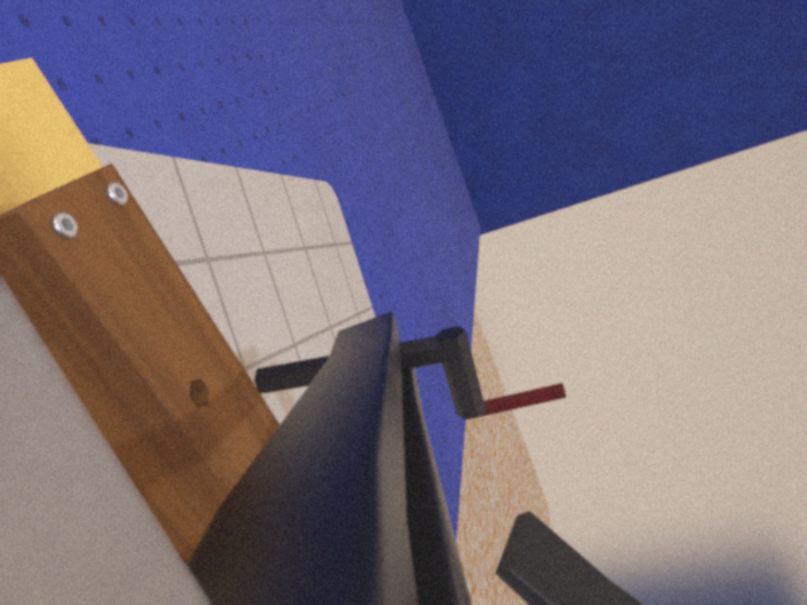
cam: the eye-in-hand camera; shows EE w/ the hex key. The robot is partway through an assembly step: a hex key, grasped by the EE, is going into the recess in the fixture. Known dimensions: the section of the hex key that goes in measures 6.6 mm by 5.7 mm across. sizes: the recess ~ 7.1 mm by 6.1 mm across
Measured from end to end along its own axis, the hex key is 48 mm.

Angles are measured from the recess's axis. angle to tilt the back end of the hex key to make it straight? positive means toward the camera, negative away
+3°
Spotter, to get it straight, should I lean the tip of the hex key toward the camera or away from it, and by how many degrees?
Away from the camera, 3°
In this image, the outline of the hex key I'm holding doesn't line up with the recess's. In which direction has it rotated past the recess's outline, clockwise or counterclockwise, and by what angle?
Clockwise, 8°.
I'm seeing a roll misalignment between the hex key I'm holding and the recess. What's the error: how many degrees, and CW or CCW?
8° CW
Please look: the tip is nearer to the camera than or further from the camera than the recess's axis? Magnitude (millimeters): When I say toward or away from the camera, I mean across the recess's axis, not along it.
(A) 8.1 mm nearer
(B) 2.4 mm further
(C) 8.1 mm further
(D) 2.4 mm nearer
C
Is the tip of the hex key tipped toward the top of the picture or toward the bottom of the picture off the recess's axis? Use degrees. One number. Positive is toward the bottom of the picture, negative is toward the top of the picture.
-5
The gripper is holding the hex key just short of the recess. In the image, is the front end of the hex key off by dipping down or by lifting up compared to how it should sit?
up
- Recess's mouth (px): [199, 393]
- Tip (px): [260, 381]
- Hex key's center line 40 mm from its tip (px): [431, 351]
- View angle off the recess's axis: 52 degrees
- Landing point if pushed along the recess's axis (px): [222, 391]
